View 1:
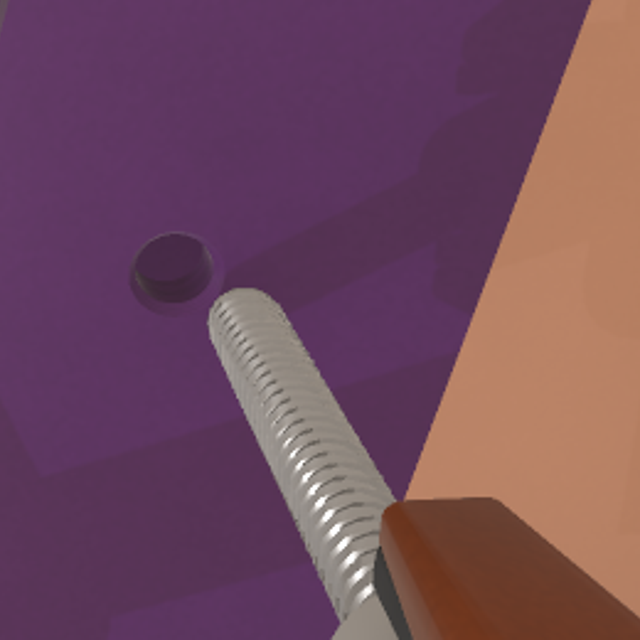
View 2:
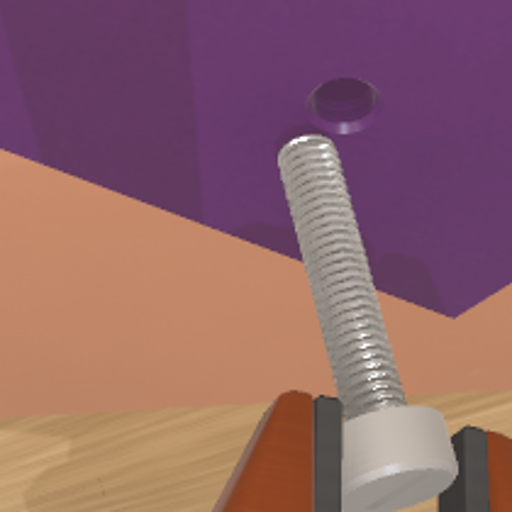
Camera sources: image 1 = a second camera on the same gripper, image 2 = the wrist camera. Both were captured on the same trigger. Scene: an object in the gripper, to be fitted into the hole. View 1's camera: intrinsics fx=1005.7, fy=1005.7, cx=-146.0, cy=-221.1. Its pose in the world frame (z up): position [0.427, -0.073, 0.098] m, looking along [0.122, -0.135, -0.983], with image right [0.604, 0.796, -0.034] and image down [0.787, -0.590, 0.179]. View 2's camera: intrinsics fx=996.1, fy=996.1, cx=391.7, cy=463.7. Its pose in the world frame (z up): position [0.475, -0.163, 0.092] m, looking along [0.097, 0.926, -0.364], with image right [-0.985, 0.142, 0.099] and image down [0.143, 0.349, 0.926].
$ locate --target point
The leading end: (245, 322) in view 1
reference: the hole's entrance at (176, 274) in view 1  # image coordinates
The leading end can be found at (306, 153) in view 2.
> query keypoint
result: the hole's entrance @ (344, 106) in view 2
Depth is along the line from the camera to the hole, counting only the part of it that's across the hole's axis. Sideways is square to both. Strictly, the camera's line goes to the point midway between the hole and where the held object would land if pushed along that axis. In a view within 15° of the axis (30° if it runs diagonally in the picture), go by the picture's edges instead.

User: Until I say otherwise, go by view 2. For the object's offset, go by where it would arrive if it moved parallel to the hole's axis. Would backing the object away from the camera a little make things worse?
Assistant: Yes
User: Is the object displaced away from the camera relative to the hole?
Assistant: Yes
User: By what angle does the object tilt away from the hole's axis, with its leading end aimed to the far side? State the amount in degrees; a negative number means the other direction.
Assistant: -1
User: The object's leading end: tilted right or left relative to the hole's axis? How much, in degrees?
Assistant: Left, 8°
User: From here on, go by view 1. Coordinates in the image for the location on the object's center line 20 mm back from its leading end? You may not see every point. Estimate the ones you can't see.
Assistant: (350, 521)
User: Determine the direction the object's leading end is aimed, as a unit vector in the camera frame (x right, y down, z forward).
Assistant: [0.08, -0.04, 1.00]
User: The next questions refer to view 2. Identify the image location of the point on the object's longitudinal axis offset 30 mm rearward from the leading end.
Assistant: (379, 427)
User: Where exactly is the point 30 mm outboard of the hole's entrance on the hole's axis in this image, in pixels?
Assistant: (373, 385)
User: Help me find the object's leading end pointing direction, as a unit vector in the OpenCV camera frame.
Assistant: [-0.24, -0.91, 0.33]
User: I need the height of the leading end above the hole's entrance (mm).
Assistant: 2.6 mm
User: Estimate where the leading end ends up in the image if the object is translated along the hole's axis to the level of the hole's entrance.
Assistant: (304, 131)
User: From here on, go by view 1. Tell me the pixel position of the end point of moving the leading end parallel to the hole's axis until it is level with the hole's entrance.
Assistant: (233, 299)
